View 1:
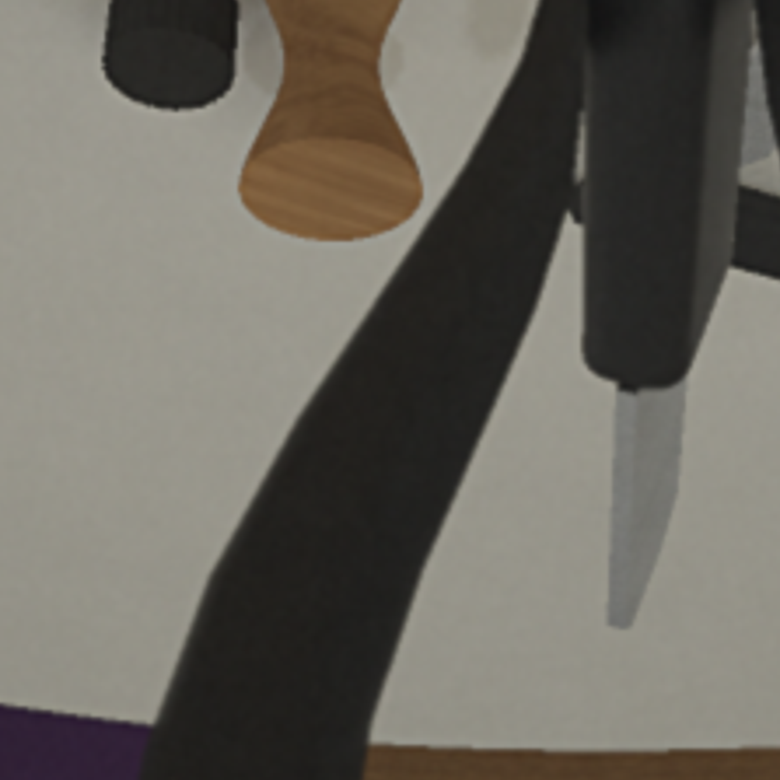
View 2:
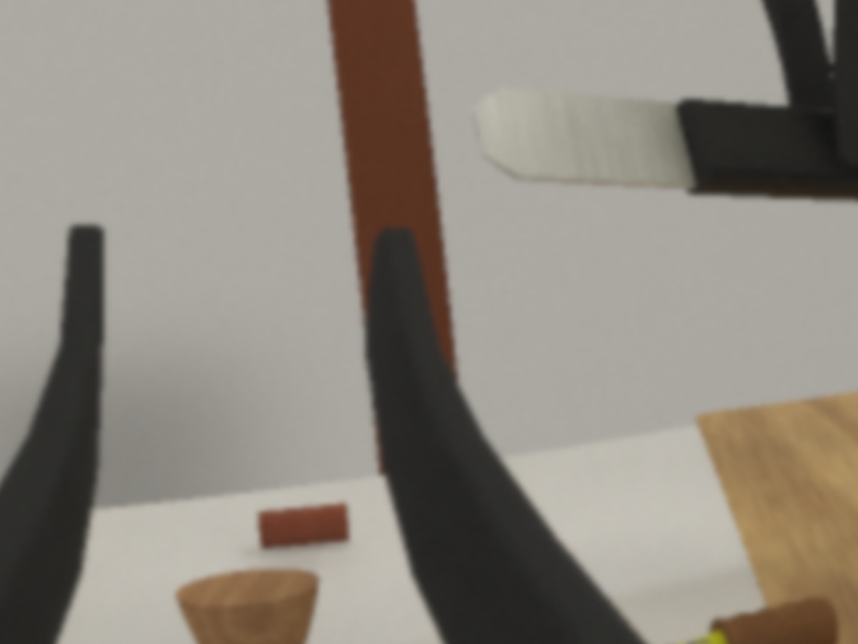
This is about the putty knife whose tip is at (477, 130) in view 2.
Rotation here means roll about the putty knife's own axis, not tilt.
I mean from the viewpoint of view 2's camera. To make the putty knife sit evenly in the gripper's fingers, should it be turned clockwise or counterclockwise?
clockwise

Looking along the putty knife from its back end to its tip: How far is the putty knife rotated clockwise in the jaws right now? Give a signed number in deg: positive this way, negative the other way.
18

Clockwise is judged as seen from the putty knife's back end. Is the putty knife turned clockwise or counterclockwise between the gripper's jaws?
clockwise

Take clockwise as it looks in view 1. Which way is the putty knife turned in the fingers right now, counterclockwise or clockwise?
clockwise
